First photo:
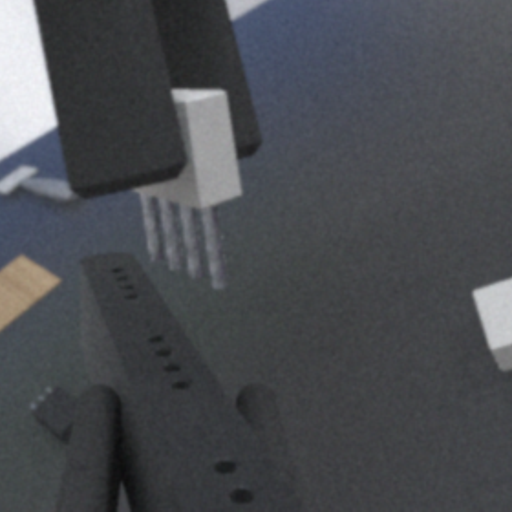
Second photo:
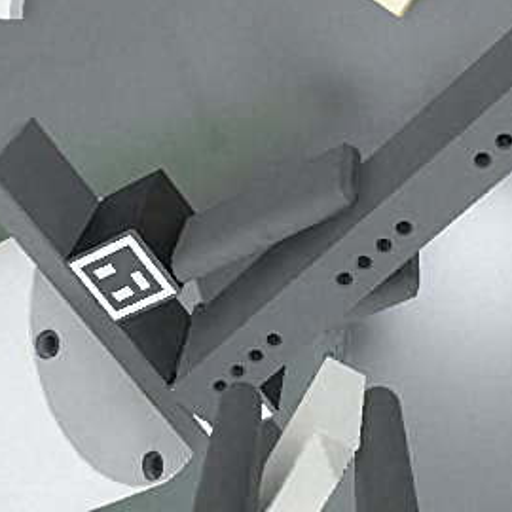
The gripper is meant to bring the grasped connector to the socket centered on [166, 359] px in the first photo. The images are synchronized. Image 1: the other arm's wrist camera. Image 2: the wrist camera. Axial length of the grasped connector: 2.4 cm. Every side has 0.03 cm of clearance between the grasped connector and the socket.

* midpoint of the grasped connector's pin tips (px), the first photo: (186, 271)
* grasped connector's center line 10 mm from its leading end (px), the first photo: (175, 195)
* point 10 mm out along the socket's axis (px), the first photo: (165, 289)
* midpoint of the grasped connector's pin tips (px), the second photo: (323, 368)
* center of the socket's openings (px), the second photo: (373, 254)
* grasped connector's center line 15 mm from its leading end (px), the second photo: (310, 444)
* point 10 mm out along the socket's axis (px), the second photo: (376, 293)
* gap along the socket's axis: 17 mm
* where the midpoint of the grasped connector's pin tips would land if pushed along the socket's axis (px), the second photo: (325, 296)
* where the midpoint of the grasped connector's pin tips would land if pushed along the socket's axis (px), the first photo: (190, 401)
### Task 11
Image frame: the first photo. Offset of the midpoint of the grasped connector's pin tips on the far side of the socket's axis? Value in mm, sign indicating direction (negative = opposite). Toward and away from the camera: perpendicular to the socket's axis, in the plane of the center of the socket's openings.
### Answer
-12
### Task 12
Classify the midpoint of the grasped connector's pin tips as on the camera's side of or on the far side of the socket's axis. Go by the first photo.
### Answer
camera's side
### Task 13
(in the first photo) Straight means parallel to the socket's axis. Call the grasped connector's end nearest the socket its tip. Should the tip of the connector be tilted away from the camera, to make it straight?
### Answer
No
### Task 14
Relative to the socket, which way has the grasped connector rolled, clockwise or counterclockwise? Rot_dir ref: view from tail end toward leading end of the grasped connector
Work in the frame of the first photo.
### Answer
counterclockwise
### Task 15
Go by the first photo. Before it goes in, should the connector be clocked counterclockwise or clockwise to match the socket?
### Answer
clockwise
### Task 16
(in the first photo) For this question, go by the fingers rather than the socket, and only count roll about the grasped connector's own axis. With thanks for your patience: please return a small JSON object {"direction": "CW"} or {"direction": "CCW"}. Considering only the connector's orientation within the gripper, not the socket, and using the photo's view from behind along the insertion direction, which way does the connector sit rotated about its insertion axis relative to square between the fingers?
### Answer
{"direction": "CW"}
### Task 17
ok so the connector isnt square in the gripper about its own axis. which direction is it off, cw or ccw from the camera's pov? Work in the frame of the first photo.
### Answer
cw
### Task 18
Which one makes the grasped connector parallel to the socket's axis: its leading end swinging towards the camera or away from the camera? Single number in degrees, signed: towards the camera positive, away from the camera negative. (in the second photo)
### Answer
5.2
